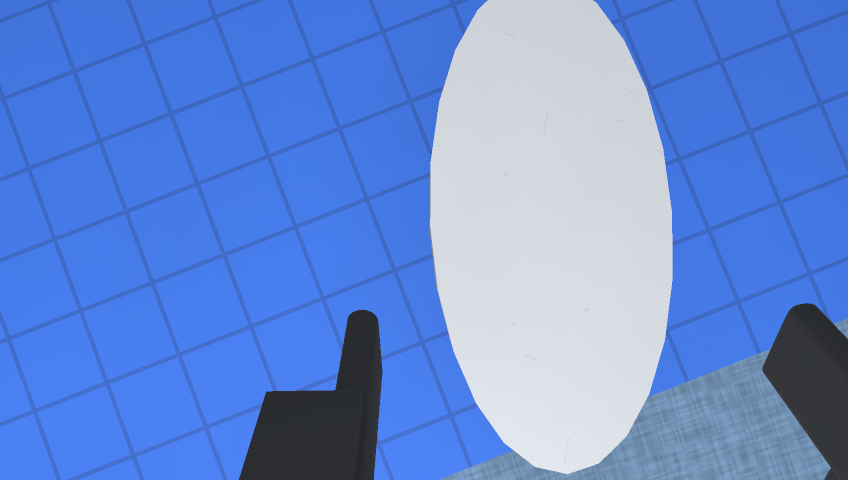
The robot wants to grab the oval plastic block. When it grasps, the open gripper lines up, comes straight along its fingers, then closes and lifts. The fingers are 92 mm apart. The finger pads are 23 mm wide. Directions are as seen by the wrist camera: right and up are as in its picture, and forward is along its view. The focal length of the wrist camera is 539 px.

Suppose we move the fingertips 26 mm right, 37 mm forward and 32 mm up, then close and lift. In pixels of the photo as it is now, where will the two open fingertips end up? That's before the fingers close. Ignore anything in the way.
(477, 216) and (779, 211)

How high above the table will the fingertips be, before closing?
14 mm

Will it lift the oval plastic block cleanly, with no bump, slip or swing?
No.
